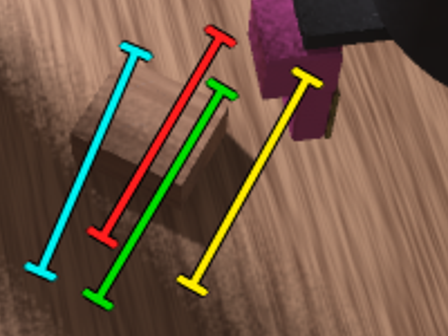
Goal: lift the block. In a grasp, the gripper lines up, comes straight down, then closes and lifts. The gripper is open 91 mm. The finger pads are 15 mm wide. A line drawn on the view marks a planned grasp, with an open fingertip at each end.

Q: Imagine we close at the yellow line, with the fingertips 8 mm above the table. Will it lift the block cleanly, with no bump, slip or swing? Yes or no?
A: No
